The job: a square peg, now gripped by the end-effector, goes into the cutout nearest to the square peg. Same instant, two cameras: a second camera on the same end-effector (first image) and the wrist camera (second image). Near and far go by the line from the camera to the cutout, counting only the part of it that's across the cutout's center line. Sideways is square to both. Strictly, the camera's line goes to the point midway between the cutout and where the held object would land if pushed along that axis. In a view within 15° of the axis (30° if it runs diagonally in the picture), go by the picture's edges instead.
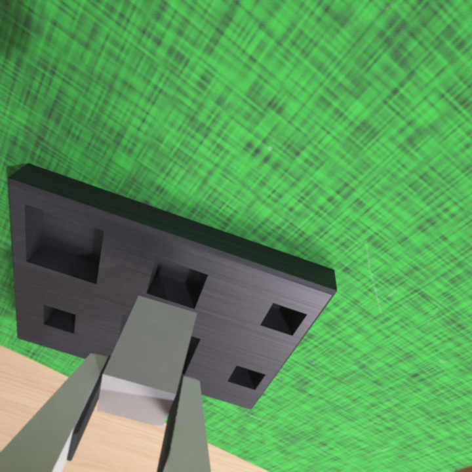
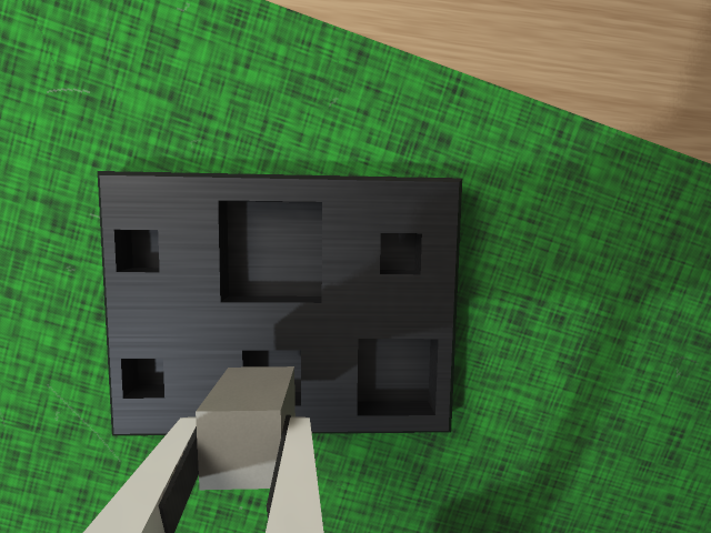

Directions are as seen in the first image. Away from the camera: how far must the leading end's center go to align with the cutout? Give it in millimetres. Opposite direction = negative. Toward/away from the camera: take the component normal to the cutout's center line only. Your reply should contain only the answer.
-1.1

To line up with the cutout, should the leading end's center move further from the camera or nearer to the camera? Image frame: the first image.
nearer

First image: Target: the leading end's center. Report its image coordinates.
(162, 323)

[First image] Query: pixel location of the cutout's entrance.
(176, 284)

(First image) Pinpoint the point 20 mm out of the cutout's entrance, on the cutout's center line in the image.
(163, 317)

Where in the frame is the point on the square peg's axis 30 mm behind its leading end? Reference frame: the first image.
(139, 389)

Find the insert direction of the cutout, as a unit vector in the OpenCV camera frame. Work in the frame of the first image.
[0.13, -0.58, 0.81]

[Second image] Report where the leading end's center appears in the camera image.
(262, 398)

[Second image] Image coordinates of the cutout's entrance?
(272, 378)

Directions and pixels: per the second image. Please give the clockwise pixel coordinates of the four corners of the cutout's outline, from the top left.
(242, 350), (301, 350), (301, 405), (243, 406)

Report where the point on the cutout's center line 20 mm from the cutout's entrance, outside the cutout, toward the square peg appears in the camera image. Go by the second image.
(264, 398)

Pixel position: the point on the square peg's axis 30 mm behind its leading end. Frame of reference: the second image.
(243, 441)

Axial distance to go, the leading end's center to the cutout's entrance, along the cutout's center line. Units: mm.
22.3 mm

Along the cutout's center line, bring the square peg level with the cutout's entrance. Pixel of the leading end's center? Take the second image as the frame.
(271, 375)

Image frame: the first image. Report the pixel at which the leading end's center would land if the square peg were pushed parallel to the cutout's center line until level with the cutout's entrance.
(176, 286)

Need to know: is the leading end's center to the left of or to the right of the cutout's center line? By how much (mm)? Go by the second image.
left, 0.7 mm

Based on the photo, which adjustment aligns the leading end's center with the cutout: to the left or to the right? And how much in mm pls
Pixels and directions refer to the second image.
right, 0.7 mm
